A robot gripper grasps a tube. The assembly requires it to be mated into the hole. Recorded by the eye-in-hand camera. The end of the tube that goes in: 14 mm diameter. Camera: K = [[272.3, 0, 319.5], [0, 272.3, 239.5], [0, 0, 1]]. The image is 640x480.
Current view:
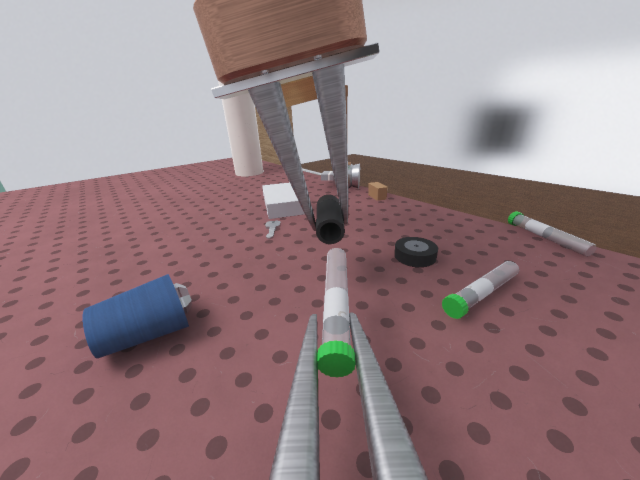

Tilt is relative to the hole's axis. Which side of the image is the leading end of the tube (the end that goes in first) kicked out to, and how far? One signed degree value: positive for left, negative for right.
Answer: -3°

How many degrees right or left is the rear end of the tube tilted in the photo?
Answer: 3° left.

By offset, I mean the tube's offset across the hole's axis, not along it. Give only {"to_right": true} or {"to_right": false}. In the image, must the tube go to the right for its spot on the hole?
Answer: {"to_right": false}

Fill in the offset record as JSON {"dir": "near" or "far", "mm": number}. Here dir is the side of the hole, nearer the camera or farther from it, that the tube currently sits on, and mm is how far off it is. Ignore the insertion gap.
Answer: {"dir": "far", "mm": 7.3}

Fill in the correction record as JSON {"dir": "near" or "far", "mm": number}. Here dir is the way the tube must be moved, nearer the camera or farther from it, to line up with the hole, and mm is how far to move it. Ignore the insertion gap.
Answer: {"dir": "near", "mm": 7.3}
